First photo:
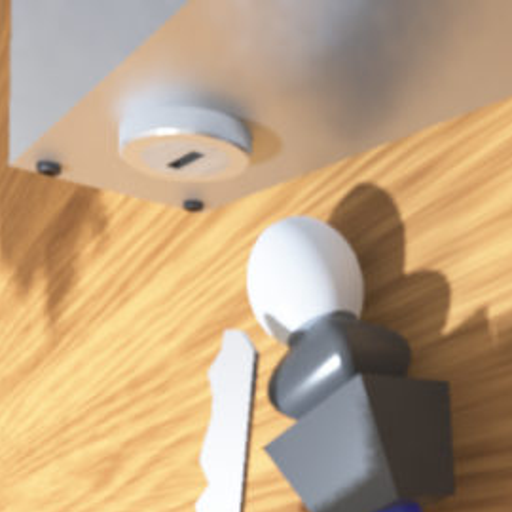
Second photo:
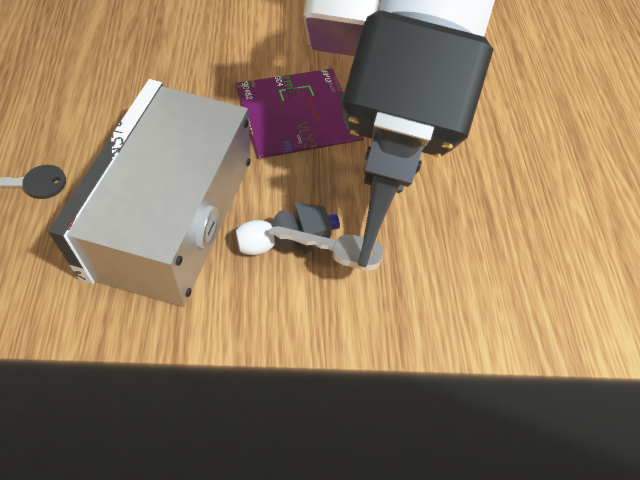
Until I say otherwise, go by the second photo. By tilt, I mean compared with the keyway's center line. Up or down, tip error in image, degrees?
Down 2°
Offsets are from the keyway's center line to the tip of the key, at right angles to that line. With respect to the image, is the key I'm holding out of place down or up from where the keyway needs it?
up
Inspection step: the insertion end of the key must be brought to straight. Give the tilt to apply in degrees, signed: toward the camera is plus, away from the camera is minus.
2°
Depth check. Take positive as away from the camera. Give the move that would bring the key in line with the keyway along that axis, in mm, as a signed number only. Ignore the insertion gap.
-8.6
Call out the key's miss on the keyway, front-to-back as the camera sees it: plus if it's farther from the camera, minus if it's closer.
+8.6 mm
